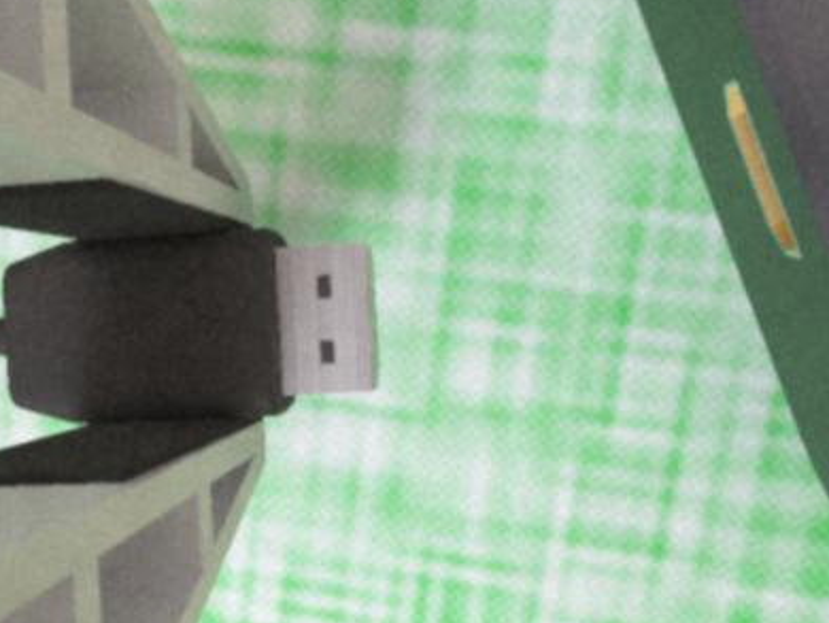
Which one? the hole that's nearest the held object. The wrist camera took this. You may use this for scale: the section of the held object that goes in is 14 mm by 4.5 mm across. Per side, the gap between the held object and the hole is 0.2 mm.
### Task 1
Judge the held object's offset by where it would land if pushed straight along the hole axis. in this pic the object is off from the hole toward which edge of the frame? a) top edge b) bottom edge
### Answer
a
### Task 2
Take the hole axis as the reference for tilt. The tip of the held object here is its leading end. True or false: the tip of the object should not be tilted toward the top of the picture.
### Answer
False
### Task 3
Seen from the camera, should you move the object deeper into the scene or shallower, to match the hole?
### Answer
Shallower
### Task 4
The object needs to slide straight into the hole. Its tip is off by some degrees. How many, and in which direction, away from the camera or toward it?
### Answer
2 degrees, away from the camera.
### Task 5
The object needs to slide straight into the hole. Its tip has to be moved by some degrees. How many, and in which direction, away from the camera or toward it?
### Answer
2 degrees, toward the camera.
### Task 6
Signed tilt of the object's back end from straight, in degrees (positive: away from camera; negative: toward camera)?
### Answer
-2°
